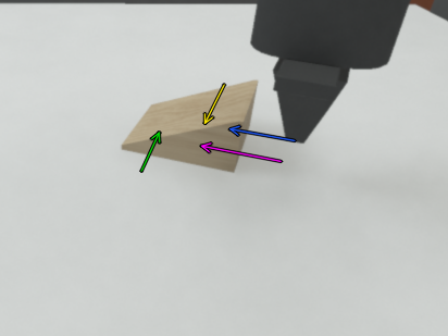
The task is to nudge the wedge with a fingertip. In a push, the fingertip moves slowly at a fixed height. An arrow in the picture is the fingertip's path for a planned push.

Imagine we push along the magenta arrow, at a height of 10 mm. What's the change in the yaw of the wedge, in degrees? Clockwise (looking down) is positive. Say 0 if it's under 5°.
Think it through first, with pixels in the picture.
The push goes from [281, 161] to [201, 146].
In the picture, it goes mostly left.
The center of mass is at [204, 124].
The push's line passes below the center of mass.
Pushing left, below the center of mass, turns it clockwise.
Answer: 25
